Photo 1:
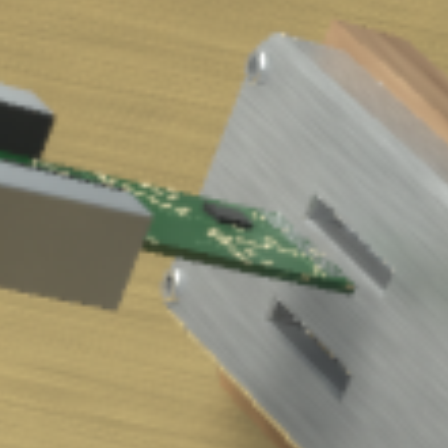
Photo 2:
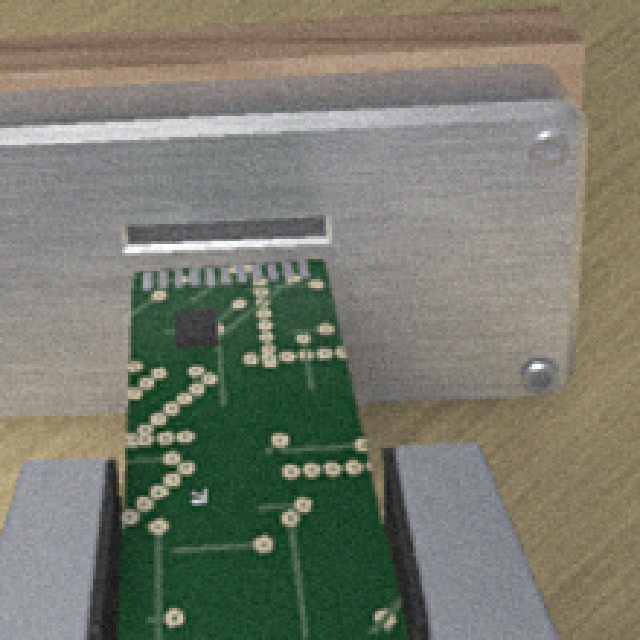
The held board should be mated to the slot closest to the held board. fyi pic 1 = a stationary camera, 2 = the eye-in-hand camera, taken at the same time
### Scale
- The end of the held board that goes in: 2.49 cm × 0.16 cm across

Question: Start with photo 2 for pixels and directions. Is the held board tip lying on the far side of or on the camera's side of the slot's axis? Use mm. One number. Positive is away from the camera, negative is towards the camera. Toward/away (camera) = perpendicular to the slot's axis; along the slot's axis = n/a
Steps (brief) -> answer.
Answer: Photo 2: tip at (228, 269), slot at (226, 234)
Photo 1: tip at (316, 254), slot at (347, 244)
Let g be the gap along the axis, d the offset away from photo 2's camera, and s the offset to the right in photo 2
s ≈ 0.2 mm
In photo 2 it looks 4.4 mm out along the axis: 0.56 g + 0.83 d = 4.4
In photo 1 it looks 3.9 mm out along the axis: 0.87 g + 0.16 d - 0.47 s = 3.9
Solving: g = 4.1 mm, d = 2.5 mm
So: 2.5

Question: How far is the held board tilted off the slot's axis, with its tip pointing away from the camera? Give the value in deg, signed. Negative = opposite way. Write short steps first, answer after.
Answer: Tip at (228, 269)
50 mm back along its center line: (259, 613)
If it were straight, that would be at (237, 610)
The difference has a component of 3.8 px away from the camera
At about 8.46 px/mm, that's 3.8 / 8.46 = 0.4 mm
Its back end leans asin(0.4 / 50) = 0° that way
So: 0

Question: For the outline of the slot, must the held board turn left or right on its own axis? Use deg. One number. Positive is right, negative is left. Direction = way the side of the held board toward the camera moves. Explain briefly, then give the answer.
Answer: Across its tip, its midline runs from (132, 276) to (324, 262)
Matched to the slot, that would run from (132, 276) to (324, 262)
So it's rolled about 0°
So: 0

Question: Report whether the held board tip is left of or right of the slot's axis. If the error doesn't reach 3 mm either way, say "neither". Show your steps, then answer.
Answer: Tip at (228, 269), slot at (226, 234)
Gap along the axis ≈ 4.2 mm
Pushed straight in, it lands at (228, 250)
Its miss has a component of 1.4 px right
Scale that way ≈ 7.53 px/mm
Offset = 1.4 / 7.53 = 0.2 mm
So: neither

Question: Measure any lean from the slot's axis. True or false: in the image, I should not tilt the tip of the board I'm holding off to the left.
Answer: True

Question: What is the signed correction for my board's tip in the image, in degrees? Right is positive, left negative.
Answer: 2°
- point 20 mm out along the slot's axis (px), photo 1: (224, 213)
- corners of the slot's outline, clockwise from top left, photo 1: (314, 198), (390, 271), (382, 291), (306, 217)
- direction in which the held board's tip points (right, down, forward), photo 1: [0.71, 0.11, 0.69]
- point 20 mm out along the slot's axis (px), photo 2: (228, 333)
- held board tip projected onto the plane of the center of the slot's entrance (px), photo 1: (341, 260)
